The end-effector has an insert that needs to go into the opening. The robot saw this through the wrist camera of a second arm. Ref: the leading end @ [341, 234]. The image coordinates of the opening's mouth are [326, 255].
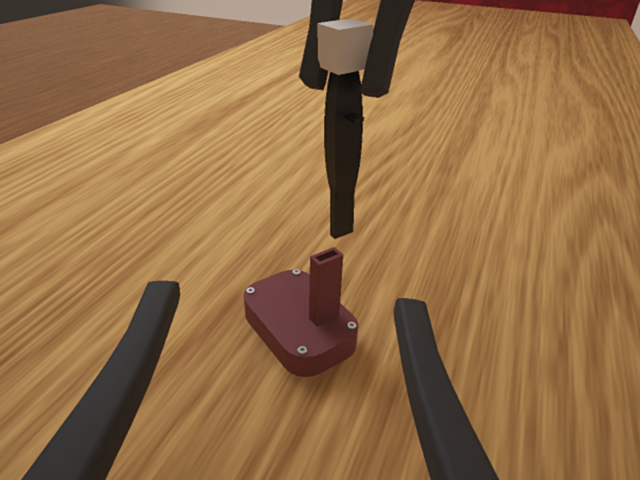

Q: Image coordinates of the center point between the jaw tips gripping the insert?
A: [341, 91]
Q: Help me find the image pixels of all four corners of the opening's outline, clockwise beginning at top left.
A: [315, 257], [333, 249], [338, 254], [320, 261]
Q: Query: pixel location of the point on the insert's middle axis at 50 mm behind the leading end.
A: [343, 109]
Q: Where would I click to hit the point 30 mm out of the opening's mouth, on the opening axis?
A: [329, 193]
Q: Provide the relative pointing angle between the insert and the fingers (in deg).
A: 32 degrees
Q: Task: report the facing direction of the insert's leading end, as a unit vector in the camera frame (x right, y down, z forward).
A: [0.01, 0.82, 0.57]
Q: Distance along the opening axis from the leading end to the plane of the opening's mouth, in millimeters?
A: 16.2 mm
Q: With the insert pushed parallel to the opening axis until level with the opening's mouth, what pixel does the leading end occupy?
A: [339, 266]
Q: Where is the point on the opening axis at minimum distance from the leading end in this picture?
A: [328, 223]
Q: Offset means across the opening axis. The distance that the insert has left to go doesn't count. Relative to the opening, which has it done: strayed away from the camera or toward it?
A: toward
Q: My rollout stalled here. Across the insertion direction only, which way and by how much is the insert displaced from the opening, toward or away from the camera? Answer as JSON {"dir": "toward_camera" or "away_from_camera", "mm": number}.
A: {"dir": "toward_camera", "mm": 7.2}
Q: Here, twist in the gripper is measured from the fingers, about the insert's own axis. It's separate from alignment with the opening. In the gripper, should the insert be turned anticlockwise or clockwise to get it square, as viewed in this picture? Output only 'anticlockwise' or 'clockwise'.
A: anticlockwise
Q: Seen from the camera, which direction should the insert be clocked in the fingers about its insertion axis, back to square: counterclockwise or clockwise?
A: counterclockwise
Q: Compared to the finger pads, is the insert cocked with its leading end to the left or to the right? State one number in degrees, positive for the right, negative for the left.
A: 0
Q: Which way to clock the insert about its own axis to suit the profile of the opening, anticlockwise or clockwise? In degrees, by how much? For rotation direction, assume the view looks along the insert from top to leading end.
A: anticlockwise, 2 degrees
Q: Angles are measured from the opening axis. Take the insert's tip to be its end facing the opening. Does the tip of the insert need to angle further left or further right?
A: Further left
